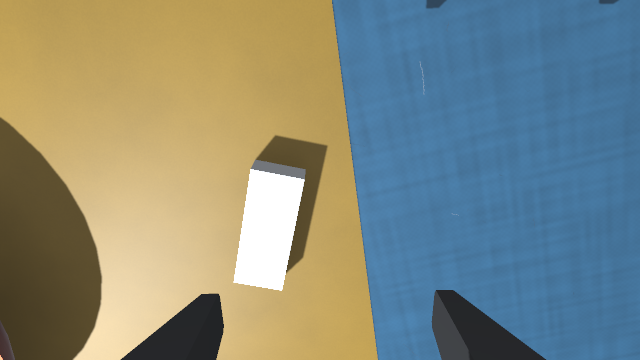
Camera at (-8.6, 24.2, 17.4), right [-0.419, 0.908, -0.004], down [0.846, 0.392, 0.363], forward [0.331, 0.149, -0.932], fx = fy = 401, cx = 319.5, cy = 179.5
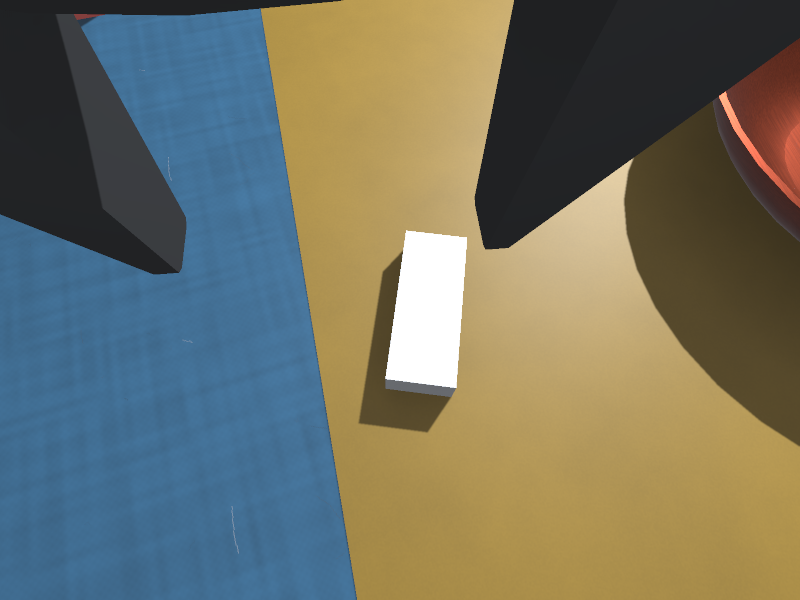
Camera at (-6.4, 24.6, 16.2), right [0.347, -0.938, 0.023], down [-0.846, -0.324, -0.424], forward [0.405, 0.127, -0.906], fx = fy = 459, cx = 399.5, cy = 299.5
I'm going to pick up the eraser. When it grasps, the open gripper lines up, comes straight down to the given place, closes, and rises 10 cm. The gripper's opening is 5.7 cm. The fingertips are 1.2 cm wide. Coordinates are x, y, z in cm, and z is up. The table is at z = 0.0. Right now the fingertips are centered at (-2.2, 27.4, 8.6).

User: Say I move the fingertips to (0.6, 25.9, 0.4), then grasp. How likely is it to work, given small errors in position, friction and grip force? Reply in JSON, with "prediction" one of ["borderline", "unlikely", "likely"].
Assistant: {"prediction": "likely"}

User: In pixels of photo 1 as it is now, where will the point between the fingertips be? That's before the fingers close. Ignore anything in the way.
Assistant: (273, 227)
